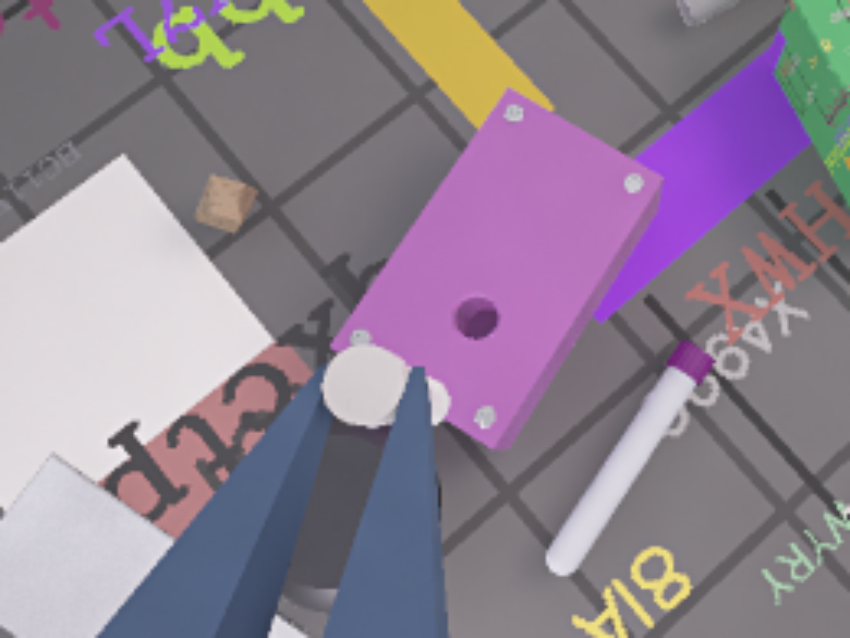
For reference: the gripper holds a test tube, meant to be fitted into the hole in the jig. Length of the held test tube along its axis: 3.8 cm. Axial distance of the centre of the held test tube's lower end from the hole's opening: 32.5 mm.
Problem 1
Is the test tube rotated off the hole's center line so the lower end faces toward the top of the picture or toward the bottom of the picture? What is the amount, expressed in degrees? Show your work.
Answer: Lower end at (425, 403)
30 mm back along its center line: (379, 389)
If it were straight, that would be at (379, 390)
The difference has a component of 1.3 px toward the top of the picture
At about 6.46 px/mm, that's 1.3 / 6.46 = 0.2 mm
Its tail end leans asin(0.2 / 30) = 0° that way
Answer: 0°
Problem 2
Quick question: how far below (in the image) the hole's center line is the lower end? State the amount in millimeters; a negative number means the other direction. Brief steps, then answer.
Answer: Lower end at (425, 403), hole at (476, 317)
Gap along the axis ≈ 32.5 mm
Pushed straight in, it lands at (458, 412)
Its miss has a component of 94.7 px toward the bottom of the picture
Scale that way ≈ 4.23 px/mm
Offset = 94.7 / 4.23 = 22.4 mm
Answer: 22.4
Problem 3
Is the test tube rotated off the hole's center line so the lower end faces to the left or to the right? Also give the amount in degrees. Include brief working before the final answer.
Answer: Lower end at (425, 403)
30 mm back along its center line: (379, 389)
If it were straight, that would be at (379, 390)
The difference has a component of 0.2 px to the right
At about 6.47 px/mm, that's 0.2 / 6.47 = 0.0 mm
Its tail end leans asin(0.0 / 30) = 0° that way
Answer: 0°
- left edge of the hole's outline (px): (454, 317)
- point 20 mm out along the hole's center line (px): (459, 301)
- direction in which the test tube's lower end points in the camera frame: [-0.02, 0.20, 0.98]
